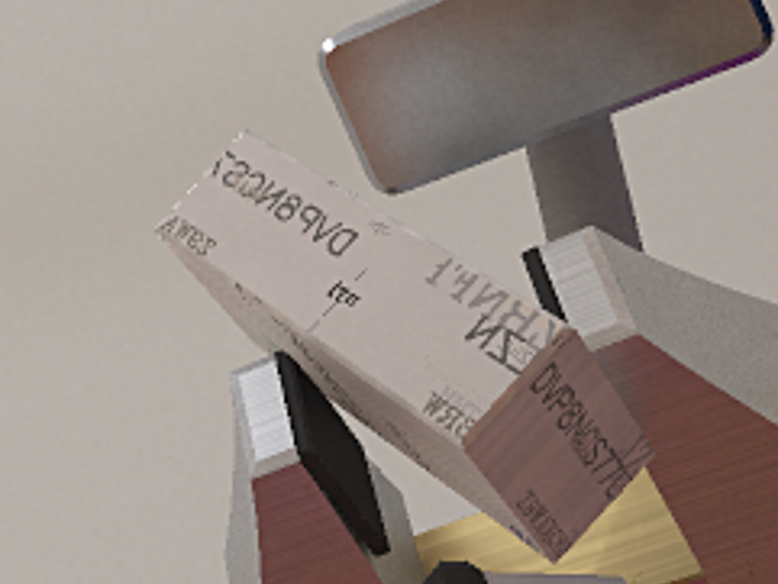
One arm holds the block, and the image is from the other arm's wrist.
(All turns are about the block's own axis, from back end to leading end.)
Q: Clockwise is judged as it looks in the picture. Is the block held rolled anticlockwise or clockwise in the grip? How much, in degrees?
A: 31.2 degrees anticlockwise
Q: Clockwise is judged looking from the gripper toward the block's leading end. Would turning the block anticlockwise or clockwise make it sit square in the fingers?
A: Anticlockwise
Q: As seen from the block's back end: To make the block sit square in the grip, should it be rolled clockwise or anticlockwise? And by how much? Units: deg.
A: 31.2 degrees anticlockwise
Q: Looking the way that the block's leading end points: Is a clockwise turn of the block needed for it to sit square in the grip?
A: No
